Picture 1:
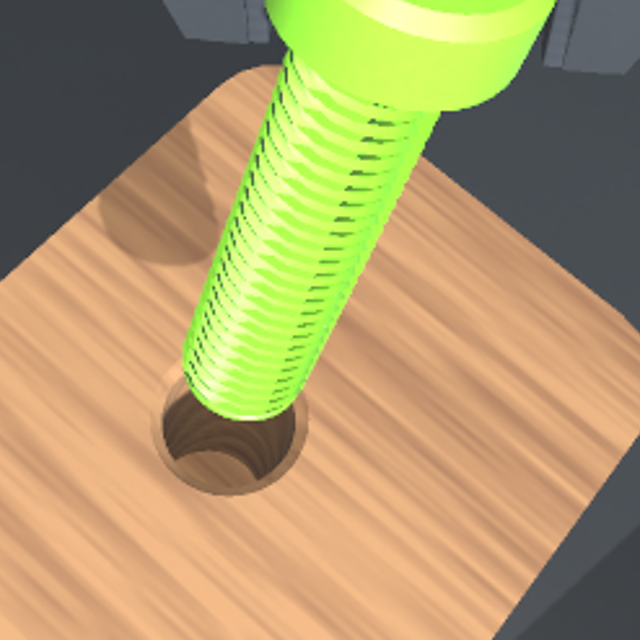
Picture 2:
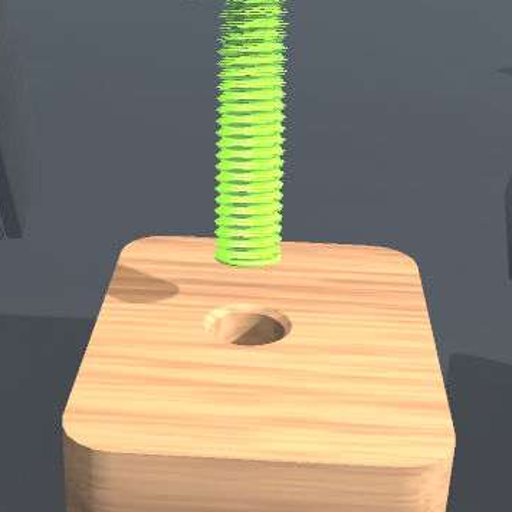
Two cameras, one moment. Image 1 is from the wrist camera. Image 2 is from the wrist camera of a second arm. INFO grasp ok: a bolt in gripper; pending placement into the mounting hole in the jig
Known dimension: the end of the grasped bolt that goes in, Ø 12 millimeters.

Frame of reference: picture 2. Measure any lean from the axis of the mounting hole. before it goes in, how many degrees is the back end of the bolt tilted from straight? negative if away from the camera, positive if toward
-11.8°

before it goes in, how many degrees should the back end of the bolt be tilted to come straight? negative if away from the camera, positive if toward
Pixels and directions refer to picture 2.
+11.8°

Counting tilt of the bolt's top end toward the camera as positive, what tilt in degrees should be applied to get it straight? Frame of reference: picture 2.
11.8°

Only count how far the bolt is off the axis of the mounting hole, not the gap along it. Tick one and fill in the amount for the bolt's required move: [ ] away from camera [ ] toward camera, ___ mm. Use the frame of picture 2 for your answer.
Toward camera, 1 mm
